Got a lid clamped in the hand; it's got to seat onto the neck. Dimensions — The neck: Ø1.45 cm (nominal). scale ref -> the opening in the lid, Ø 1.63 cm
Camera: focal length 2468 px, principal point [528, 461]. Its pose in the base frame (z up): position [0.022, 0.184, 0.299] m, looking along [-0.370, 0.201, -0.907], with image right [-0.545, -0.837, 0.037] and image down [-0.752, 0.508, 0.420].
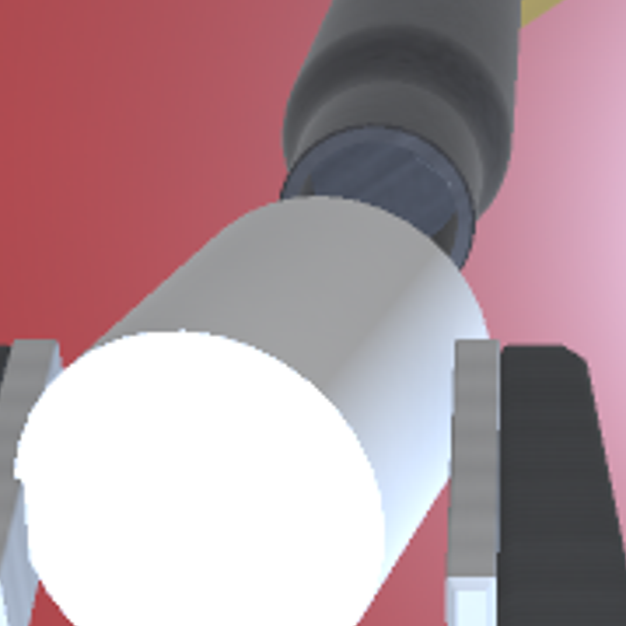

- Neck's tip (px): [376, 221]
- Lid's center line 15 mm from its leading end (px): [255, 444]
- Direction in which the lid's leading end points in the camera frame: [0.20, -0.37, 0.91]
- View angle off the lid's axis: 25.3 degrees
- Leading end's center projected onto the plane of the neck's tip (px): [373, 199]
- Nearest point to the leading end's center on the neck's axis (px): [335, 379]
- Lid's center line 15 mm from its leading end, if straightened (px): [309, 441]

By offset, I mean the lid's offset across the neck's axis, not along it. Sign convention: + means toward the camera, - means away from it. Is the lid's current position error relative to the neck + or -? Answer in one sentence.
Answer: The error is +.

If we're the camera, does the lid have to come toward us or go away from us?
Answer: away from us

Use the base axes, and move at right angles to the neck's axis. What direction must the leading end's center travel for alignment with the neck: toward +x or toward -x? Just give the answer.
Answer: -x

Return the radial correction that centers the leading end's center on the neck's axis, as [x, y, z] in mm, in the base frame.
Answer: [-1.4, 0.8, 0.1]

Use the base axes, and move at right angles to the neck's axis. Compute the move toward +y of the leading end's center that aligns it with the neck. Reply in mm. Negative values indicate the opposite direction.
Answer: 0.8

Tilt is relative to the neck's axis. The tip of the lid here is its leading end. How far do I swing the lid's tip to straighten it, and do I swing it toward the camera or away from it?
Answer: 4.1°, away from the camera

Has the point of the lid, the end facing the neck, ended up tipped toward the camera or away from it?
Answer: Toward the camera

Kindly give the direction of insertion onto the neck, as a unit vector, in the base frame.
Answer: [-0.08, 0.00, -1.00]

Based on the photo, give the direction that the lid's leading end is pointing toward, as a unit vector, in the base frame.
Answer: [-0.17, -0.17, -0.97]

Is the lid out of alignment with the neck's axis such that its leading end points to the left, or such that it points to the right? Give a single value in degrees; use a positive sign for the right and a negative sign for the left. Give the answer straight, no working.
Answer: 10.5

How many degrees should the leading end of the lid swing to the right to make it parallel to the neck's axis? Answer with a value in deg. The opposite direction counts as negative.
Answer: -10.5
